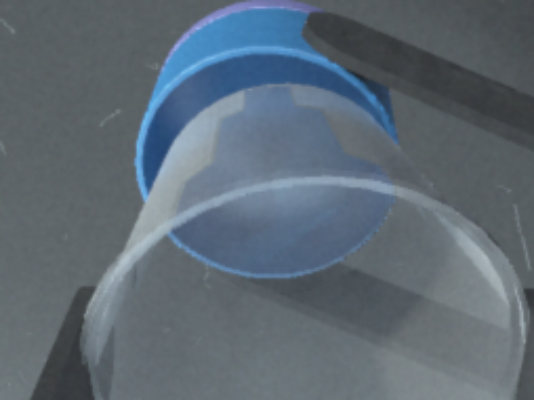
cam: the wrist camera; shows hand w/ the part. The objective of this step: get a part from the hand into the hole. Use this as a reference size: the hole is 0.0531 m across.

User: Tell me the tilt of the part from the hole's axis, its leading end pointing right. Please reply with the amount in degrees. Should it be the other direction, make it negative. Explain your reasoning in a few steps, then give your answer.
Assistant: Leading end at [281, 197]
50 mm back along its center line: [306, 358]
If it were straight, that would be at [272, 360]
The difference has a component of 33.9 px right
At about 6.31 px/mm, that's 33.9 / 6.31 = 5.4 mm
Its back end leans asin(5.4 / 50) = 6° that way, so its leading end points left
Final answer: -6
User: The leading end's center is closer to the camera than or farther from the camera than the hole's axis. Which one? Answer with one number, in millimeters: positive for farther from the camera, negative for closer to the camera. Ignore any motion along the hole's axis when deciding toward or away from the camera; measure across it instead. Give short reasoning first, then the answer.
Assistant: Leading end at [281, 197], hole at [268, 173]
Gap along the axis ≈ 6.2 mm
Pushed straight in, it lands at [282, 182]
Its miss has a component of 7.8 px farther from the camera
Scale that way ≈ 4.12 px/mm
Offset = 7.8 / 4.12 = 1.9 mm
Final answer: 1.9
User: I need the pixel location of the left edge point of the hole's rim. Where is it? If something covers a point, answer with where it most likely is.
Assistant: [142, 163]
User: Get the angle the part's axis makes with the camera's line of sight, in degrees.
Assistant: 31°
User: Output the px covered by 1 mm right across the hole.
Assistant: 4.8
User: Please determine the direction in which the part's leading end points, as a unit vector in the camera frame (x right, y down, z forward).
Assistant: [-0.10, -0.55, 0.83]
